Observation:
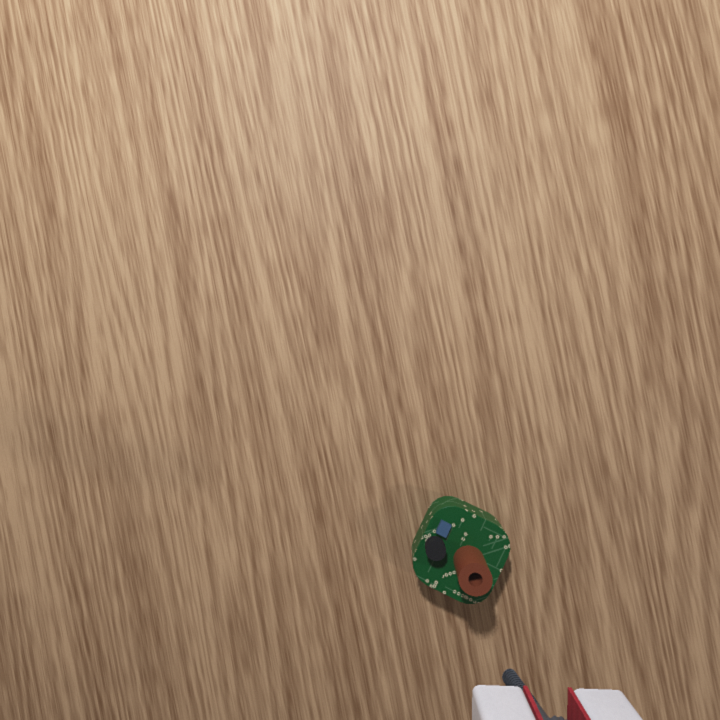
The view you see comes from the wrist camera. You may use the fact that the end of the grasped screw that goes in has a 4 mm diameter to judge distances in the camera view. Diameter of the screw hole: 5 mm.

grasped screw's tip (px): (508, 676)
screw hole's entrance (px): (475, 579)
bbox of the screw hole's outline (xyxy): [468, 572, 482, 586]
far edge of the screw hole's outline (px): (477, 586)
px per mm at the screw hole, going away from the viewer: 2.8
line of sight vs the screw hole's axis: 30°
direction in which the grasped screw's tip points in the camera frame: [-0.17, 0.03, 0.99]
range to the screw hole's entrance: 16.6 cm
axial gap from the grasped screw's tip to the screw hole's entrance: 41.4 mm
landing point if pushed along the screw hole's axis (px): (475, 582)
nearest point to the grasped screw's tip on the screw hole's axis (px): (508, 671)
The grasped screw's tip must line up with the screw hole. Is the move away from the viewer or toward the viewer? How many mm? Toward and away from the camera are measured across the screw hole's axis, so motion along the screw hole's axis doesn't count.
1.2 mm toward
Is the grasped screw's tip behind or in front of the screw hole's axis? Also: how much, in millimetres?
1.2 mm behind
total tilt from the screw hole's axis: 15°
